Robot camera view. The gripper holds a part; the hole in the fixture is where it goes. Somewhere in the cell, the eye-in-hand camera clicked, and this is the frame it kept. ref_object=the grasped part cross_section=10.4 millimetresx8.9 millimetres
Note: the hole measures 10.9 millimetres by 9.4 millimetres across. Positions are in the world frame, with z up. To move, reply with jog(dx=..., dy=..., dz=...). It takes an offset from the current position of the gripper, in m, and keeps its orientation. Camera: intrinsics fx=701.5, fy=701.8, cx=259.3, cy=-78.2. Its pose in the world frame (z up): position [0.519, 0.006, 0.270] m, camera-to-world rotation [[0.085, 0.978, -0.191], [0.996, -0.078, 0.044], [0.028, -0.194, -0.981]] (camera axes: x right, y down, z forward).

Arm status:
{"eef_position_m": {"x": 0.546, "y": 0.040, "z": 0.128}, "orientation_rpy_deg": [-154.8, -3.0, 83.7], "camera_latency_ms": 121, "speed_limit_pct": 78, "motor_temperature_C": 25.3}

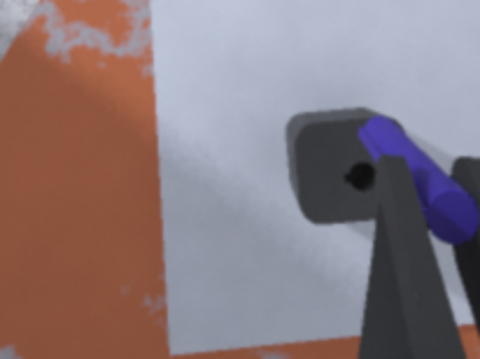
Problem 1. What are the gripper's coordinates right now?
{"x": 0.546, "y": 0.040, "z": 0.128}
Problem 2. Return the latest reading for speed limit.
78%
